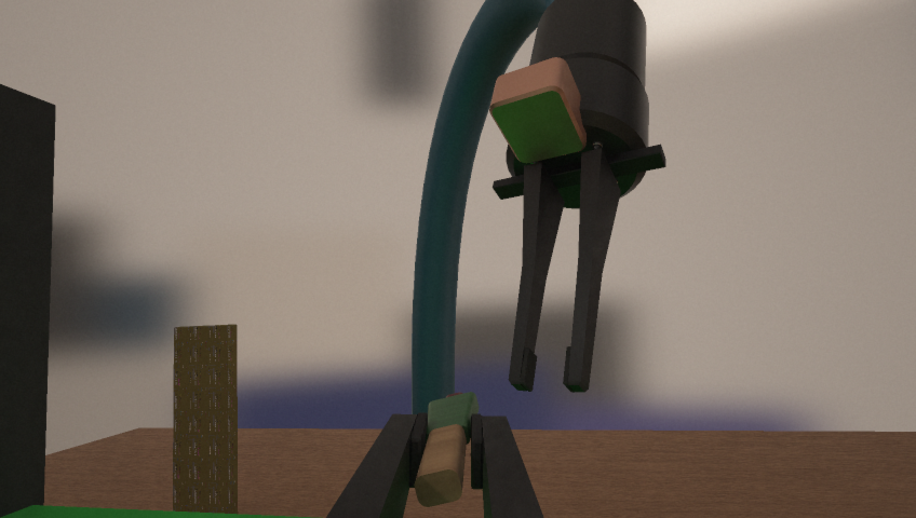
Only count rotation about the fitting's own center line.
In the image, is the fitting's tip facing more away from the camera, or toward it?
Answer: Away

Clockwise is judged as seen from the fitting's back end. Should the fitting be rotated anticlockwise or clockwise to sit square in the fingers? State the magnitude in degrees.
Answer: Clockwise, 15°
